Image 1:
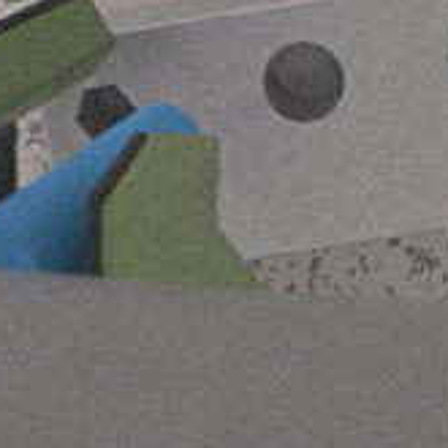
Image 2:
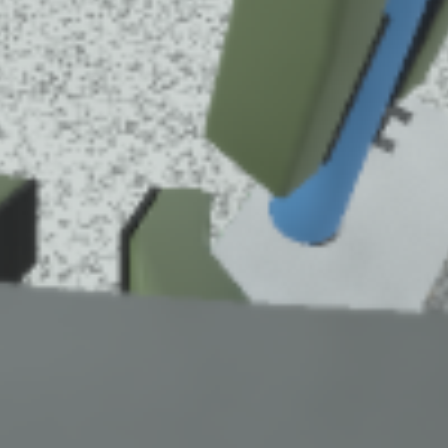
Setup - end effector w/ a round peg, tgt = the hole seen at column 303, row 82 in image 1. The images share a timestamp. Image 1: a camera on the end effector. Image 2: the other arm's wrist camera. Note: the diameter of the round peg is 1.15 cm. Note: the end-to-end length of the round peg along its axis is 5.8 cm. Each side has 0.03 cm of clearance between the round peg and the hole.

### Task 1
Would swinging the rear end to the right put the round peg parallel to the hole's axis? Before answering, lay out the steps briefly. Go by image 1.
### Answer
Tip at (162, 146)
50 mm back along its center line: (20, 259)
If it were straight, that would be at (85, 267)
The difference has a component of 66.4 px to the left
At about 9.56 px/mm, that's 66.4 / 9.56 = 6.9 mm
Its rear end leans asin(6.9 / 50) = 8° that way, so its tip points to the right
Final answer: yes
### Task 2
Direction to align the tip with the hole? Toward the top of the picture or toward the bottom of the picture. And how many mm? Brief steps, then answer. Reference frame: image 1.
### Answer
Tip at (162, 146), hole at (303, 82)
Gap along the axis ≈ 23.6 mm
Pushed straight in, it lands at (187, 107)
Its miss has a component of 25.3 px toward the bottom of the picture
Scale that way ≈ 6.67 px/mm
Offset = 25.3 / 6.67 = 3.8 mm
Final answer: 3.8 mm up
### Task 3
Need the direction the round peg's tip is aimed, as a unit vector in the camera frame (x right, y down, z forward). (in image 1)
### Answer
[0.11, -0.13, 0.98]
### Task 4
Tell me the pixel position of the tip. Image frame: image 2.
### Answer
(305, 210)
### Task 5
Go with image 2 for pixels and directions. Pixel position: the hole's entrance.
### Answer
(310, 218)
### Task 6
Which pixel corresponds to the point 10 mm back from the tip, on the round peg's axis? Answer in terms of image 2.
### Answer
(316, 177)
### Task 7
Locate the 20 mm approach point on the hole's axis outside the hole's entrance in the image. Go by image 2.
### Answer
(340, 150)
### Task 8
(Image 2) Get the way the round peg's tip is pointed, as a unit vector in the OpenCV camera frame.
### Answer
[-0.20, 0.59, 0.78]
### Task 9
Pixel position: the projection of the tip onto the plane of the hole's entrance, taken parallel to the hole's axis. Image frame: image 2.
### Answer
(271, 289)
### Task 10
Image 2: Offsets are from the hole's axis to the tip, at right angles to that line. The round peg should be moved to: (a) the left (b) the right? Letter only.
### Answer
b
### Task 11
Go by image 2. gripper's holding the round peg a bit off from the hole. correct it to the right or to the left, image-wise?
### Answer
to the right
